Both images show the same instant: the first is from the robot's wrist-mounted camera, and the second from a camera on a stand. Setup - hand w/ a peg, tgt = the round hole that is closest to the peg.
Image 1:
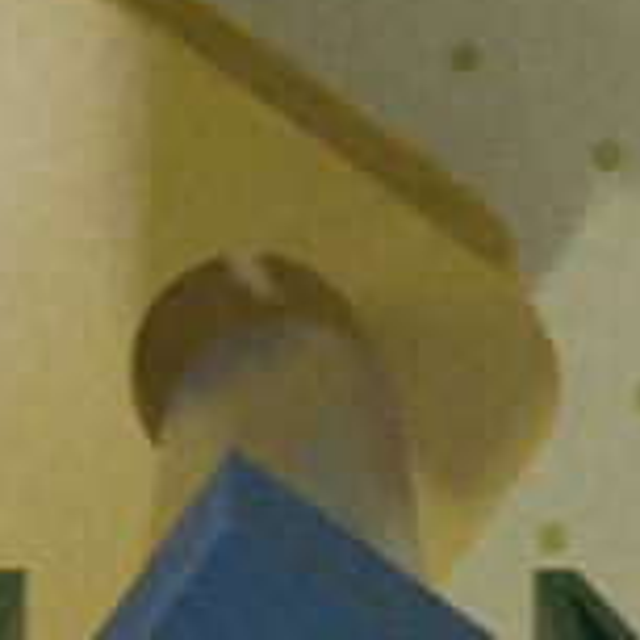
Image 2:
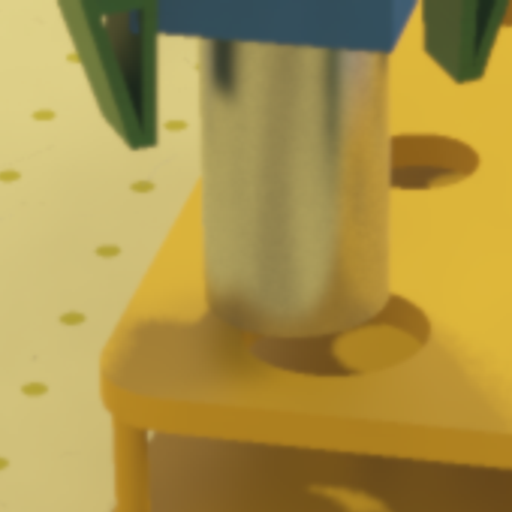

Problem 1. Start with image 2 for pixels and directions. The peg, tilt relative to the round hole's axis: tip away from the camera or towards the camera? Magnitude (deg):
0°

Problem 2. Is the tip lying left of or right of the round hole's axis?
Left

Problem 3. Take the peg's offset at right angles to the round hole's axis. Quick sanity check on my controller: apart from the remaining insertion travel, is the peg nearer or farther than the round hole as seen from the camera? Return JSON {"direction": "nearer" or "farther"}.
{"direction": "farther"}

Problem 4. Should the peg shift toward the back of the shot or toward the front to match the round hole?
Toward the front
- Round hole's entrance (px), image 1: [250, 373]
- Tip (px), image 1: [283, 440]
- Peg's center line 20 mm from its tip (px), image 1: [284, 553]
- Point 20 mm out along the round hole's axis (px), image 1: [245, 473]
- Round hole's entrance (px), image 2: [335, 329]
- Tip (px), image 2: [297, 292]
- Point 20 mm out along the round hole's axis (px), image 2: [334, 204]
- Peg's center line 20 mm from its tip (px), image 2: [295, 166]
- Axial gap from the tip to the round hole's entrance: 4 mm
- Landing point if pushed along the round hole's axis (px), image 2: [297, 319]
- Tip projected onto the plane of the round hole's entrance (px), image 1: [283, 419]

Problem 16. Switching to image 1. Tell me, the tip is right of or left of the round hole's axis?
Right

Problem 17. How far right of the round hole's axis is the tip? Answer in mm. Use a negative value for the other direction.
4
